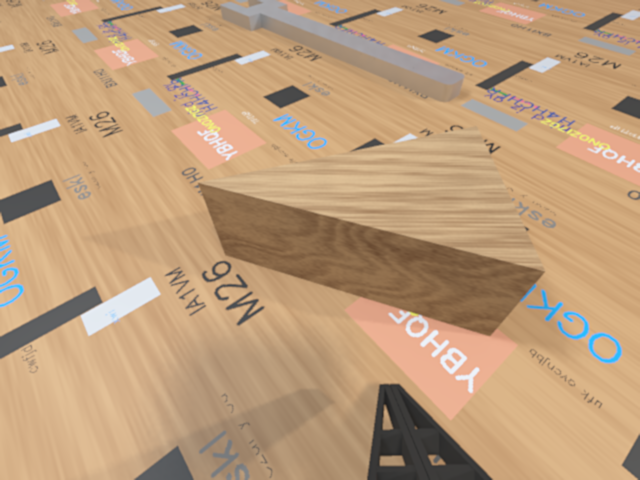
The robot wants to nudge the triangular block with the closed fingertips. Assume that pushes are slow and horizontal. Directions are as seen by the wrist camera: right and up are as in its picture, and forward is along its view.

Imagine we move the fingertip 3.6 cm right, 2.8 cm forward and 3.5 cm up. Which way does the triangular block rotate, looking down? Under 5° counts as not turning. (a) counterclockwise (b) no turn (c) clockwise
a

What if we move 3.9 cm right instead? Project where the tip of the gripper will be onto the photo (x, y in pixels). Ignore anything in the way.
(521, 391)

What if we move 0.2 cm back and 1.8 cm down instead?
(391, 457)
